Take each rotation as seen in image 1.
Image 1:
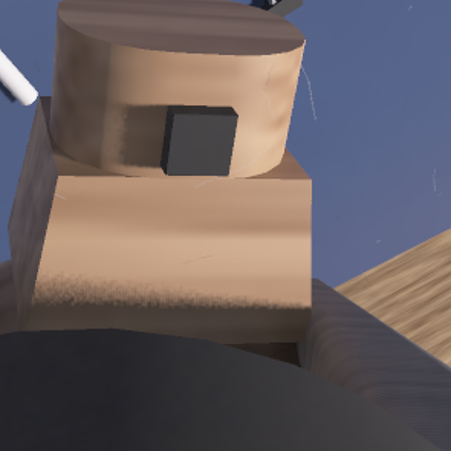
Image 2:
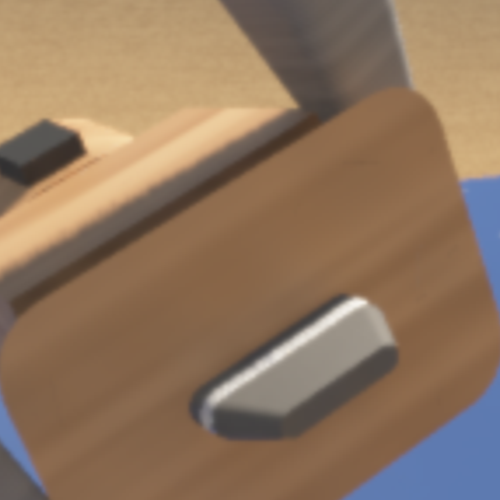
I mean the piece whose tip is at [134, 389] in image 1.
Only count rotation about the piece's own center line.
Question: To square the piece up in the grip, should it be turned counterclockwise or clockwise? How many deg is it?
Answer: clockwise, 12.3°
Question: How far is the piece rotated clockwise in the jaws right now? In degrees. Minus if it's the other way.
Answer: -12.3
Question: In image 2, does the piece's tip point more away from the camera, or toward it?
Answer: toward
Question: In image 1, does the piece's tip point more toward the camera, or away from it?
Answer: away
